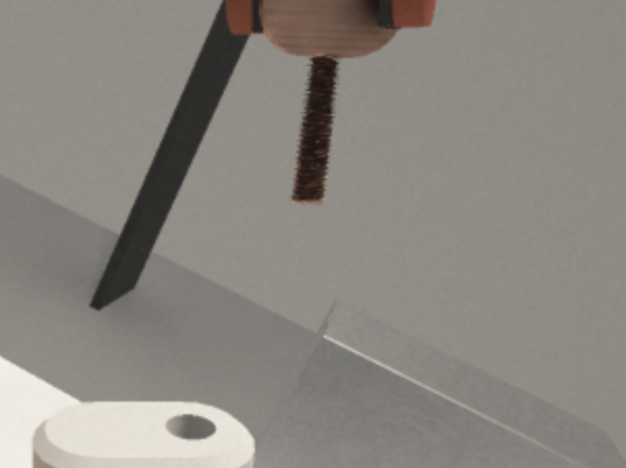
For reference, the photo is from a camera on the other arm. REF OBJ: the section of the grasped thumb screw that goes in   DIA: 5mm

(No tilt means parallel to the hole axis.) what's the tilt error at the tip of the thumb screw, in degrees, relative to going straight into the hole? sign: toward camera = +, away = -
+5°
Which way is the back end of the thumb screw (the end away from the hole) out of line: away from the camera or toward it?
Away from the camera
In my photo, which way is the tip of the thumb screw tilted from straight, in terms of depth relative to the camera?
Toward the camera
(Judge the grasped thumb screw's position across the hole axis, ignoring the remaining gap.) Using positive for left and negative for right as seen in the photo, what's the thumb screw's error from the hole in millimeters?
-12 mm
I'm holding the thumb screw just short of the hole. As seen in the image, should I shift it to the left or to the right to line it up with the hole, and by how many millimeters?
To the left, 12 mm
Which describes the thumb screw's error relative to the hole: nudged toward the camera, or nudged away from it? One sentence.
It's nudged away from the camera.
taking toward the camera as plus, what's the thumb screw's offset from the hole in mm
-41 mm
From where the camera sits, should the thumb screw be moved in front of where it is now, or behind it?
in front
